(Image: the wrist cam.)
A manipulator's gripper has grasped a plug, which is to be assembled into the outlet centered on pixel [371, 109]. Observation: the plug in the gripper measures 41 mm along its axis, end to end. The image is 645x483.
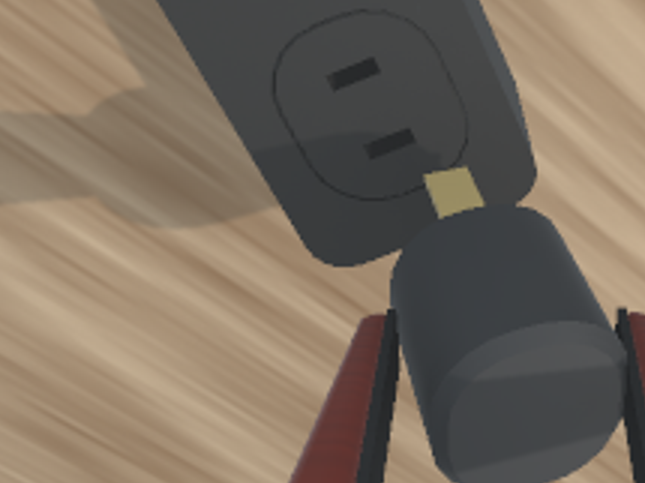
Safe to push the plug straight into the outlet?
No. Tilt the plug's tail end 11° left and 3° towards the camera, pivoting on its tip. Twist it 20° counterclockwise, as seen from its tail end. Move the plug 10.5 mm left and 14.6 mm towards the camera. Then push it straight in.
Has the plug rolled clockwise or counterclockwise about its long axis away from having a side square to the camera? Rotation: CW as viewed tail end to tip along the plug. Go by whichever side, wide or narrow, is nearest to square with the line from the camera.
Clockwise
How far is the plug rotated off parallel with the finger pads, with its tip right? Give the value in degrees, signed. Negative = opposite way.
-17
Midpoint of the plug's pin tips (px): (446, 208)
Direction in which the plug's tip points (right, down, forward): [-0.28, -0.46, 0.84]
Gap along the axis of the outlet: 4.7 mm
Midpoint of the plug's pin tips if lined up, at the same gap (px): (371, 125)
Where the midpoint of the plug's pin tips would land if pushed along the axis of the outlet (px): (445, 190)
